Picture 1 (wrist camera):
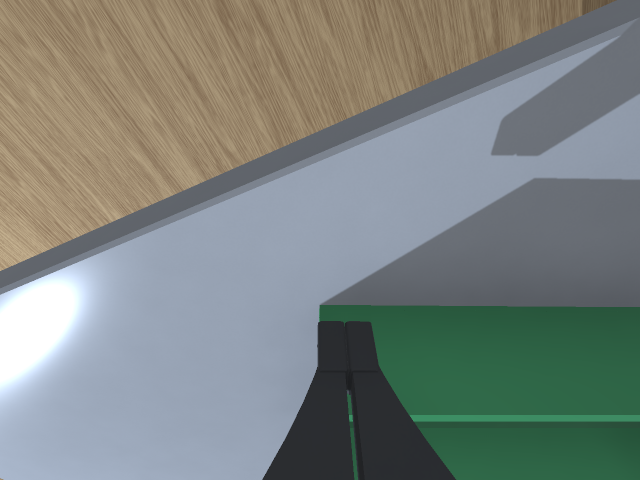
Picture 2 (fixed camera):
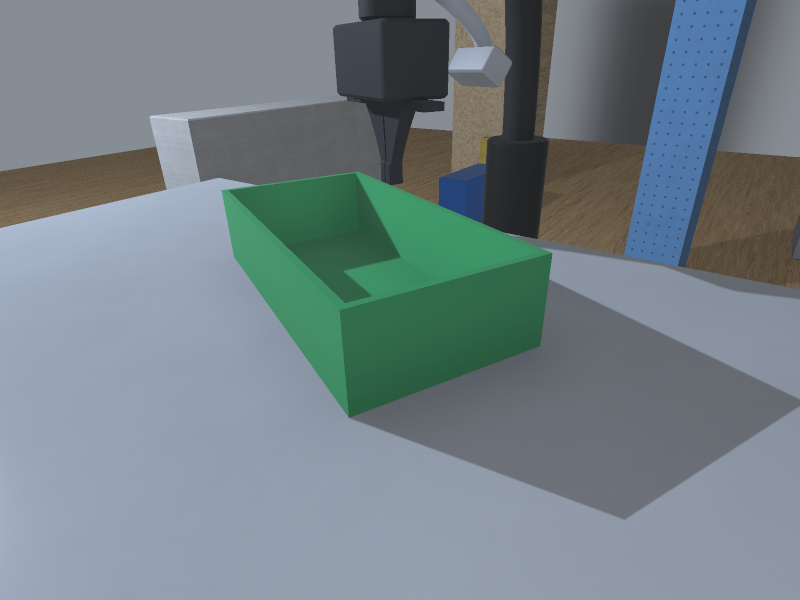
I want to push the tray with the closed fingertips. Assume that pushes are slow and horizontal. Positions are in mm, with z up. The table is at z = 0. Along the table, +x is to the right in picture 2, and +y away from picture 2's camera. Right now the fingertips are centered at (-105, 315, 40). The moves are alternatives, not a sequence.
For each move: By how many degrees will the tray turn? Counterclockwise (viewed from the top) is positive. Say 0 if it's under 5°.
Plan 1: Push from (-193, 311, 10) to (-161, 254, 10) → 0
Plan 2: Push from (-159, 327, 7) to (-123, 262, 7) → -9
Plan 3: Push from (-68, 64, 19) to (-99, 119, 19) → 0
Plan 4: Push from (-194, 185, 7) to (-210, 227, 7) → 0
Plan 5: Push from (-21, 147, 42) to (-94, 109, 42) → -26
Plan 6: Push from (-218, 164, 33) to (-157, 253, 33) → -28
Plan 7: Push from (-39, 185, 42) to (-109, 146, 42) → -26
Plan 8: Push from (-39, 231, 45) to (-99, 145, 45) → -27
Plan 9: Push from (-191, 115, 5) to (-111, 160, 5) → 14
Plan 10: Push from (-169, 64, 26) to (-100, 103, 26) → 14
